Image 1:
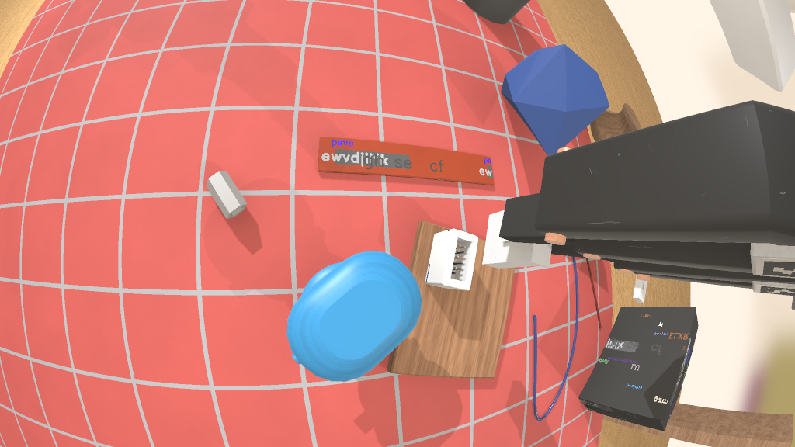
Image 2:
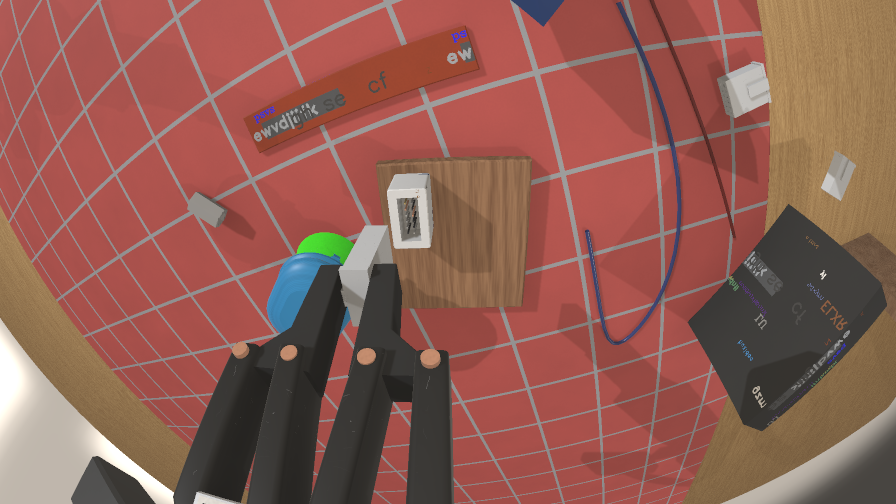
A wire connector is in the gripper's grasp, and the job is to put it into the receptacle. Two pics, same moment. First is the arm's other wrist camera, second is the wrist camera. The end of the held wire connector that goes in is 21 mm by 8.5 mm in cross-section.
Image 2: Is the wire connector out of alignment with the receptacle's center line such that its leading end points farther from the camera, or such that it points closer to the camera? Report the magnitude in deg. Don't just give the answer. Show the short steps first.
Leading end at (380, 250)
20 mm back along its center line: (366, 282)
If it were straight, that would be at (369, 281)
The difference has a component of 1.0 px farther from the camera
At about 2.4 px/mm, that's 1.0 / 2.4 = 0.4 mm
Its rear end leans asin(0.4 / 20) = 1° that way, so its leading end points closer to the camera
=> 1° closer

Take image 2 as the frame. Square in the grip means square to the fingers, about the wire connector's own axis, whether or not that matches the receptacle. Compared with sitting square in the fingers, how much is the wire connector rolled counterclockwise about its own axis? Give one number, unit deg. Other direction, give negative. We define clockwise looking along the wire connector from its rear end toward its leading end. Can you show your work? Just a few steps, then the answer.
Across its leading end, its midline runs from (369, 250) to (391, 250)
Square in the fingers, that would run from (369, 250) to (391, 250)
So it's rolled about 0°
=> 0

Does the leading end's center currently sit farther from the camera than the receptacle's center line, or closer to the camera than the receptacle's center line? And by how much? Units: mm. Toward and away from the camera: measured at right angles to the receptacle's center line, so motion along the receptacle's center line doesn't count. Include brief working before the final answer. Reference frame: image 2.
Image 2: leading end at (380, 250), receptacle at (409, 220)
Image 1: leading end at (493, 241), receptacle at (461, 259)
Let g be the gap along the axis, d the offset away from image 2's camera, and s the offset to the right in image 2
s ≈ -7.6 mm
In image 2 it looks 13.4 mm out along the axis: 0.46 g + 0.88 d + 0.04 s = 13.4
In image 1 it looks 14.1 mm out along the axis: 0.54 g - 0.53 d + 0.65 s = 14.1
Solving: g = 33.4 mm, d = -1.9 mm
=> 1.9 mm closer
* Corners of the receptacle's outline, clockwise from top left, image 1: (457, 237), (472, 241), (465, 281), (450, 278)
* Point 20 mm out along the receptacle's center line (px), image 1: (484, 257)
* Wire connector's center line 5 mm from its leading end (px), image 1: (500, 240)
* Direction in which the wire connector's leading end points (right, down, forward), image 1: [-0.31, 0.15, 0.94]
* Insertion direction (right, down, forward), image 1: [-0.35, 0.14, 0.93]
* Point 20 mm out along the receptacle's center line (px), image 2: (403, 242)
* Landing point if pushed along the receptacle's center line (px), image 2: (394, 211)
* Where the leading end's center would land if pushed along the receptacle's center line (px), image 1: (453, 248)

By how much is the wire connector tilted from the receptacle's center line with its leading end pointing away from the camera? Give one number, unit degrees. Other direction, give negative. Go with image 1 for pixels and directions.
3
